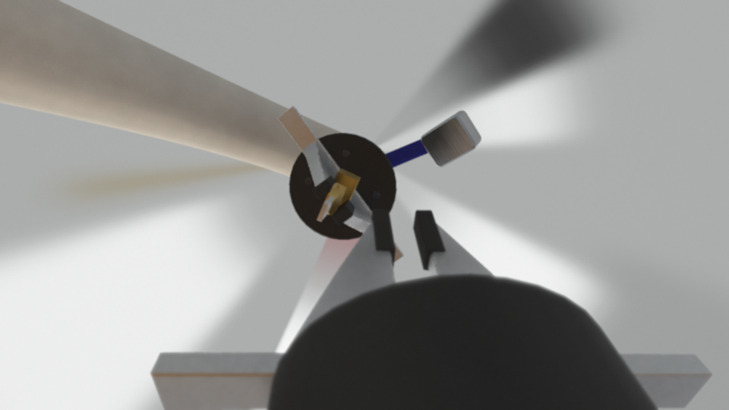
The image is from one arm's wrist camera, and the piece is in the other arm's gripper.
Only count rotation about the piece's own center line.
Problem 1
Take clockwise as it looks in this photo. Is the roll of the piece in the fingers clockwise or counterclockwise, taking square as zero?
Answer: Counterclockwise
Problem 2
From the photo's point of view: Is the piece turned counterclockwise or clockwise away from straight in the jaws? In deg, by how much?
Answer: 29° counterclockwise
